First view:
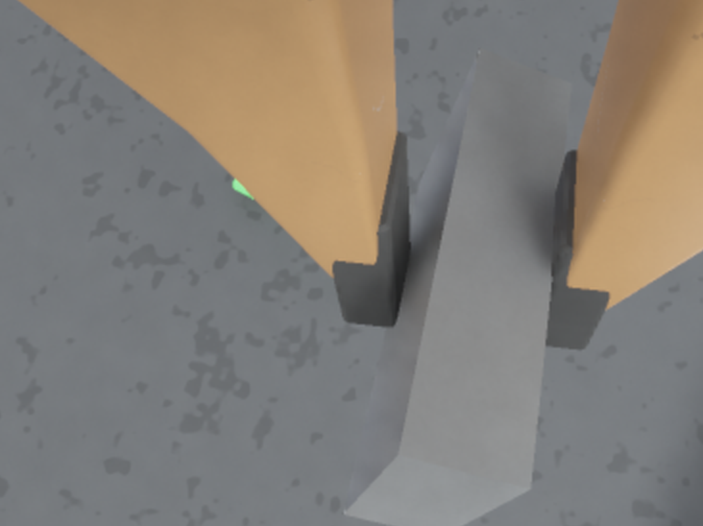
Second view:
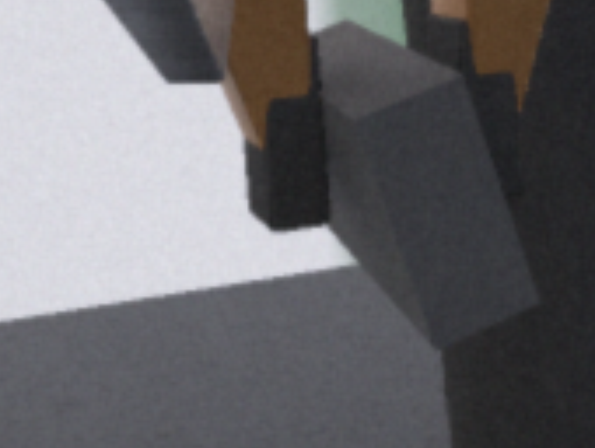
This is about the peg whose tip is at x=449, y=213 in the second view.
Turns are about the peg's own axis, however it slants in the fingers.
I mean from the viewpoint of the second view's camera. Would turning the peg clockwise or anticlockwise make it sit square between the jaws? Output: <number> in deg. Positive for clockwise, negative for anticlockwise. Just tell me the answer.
+16
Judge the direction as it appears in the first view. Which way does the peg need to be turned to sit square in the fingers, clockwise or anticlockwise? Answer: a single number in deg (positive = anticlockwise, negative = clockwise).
+16
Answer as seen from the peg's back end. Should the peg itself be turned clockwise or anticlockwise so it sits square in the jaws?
anticlockwise
